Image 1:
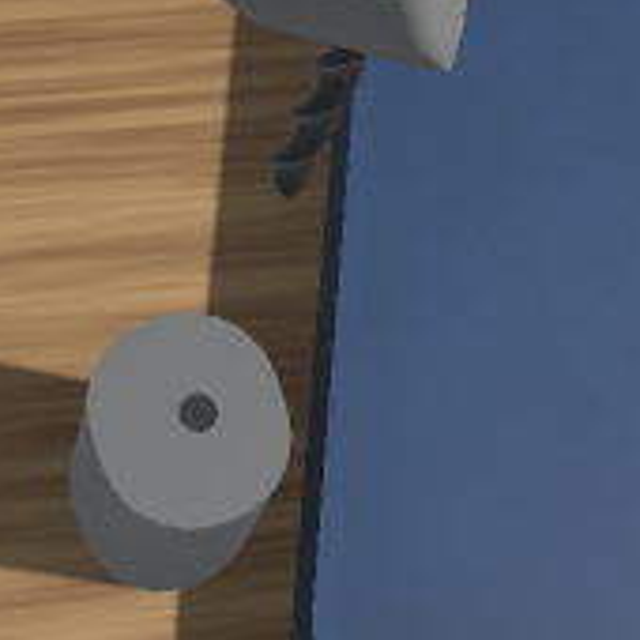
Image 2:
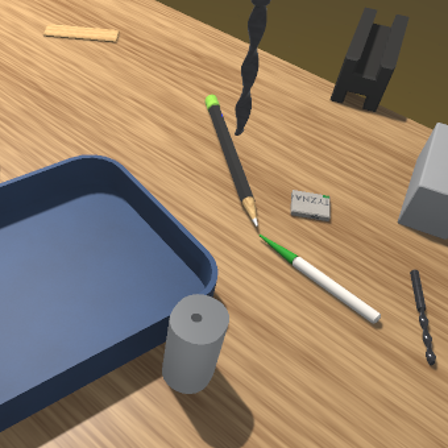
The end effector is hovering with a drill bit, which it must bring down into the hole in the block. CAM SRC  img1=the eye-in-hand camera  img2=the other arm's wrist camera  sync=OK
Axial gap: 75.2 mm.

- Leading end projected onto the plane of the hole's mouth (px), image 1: (191,414)
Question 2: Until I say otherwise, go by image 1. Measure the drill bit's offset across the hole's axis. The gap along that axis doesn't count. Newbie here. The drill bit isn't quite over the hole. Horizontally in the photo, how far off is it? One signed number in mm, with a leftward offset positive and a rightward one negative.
+0.7 mm
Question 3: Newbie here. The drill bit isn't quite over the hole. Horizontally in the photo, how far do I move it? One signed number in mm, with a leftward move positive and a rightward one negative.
-0.7 mm
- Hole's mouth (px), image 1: (198,413)
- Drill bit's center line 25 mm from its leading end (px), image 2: (257,21)
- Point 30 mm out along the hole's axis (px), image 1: (229,334)
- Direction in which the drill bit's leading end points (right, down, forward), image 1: [-0.20, 0.39, 0.90]
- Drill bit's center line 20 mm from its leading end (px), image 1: (332,76)
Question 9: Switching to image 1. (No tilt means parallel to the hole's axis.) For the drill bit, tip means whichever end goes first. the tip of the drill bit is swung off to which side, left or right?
left
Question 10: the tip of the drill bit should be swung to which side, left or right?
right
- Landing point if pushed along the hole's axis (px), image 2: (198,318)
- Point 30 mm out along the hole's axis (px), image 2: (209,259)
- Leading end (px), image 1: (284,176)
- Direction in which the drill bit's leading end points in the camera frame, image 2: [0.01, 0.62, 0.79]
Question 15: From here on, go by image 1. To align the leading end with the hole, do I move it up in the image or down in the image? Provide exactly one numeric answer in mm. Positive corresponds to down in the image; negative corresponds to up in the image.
-0.1
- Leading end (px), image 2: (239,131)
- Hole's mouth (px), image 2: (196,317)
